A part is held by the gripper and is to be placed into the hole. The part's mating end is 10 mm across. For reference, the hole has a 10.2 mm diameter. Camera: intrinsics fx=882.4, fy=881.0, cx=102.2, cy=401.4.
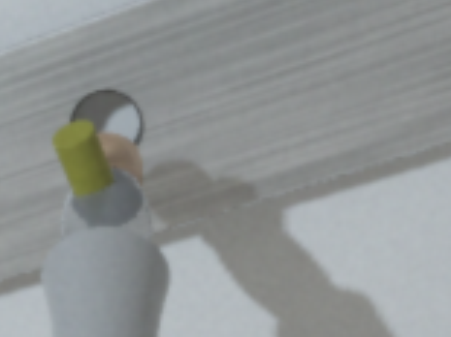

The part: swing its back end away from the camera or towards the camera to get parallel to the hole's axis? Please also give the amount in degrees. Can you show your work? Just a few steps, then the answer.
If it were straight, the part would be seen about 19° from end-on
It's seen about 33° from end-on
Its back end leans 33 - 19 = 14° away from the camera, so its tip points towards the camera
Answer: 14 degrees towards

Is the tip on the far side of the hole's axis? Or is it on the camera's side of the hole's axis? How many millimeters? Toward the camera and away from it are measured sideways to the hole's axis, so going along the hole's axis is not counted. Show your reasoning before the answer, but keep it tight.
Tip at [107, 161], hole at [106, 127]
Gap along the axis ≈ 11.4 mm
Pushed straight in, it lands at [107, 136]
Its miss has a component of 9.4 px away from the camera
Scale that way ≈ 6.5 px/mm
Offset = 9.4 / 6.5 = 1.4 mm
Answer: 1.4 mm to the far side

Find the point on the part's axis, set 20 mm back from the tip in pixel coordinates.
[106, 249]

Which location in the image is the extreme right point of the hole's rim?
[139, 126]

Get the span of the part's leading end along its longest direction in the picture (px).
66

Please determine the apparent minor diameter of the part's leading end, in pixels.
57

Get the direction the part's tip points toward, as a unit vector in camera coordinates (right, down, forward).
[0.01, -0.74, 0.67]

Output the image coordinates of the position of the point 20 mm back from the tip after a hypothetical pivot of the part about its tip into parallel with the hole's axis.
[107, 216]
